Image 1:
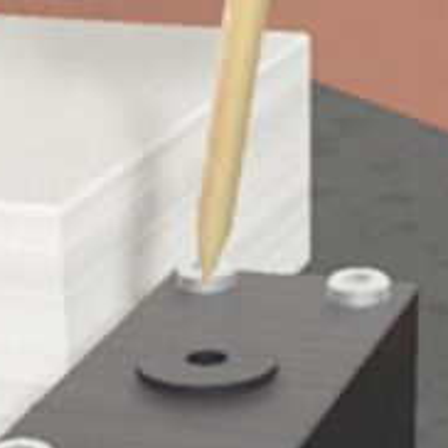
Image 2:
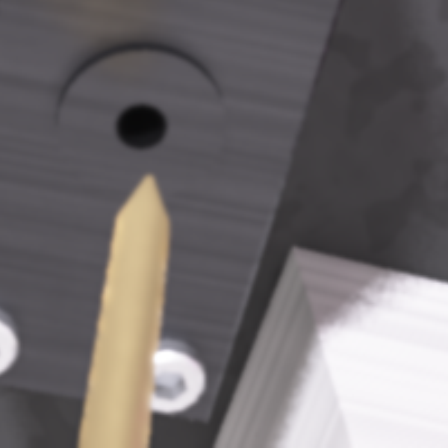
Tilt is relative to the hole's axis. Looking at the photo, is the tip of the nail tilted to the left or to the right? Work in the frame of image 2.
To the right.
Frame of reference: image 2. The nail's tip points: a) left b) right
b
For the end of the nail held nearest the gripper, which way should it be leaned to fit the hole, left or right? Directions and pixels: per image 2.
right
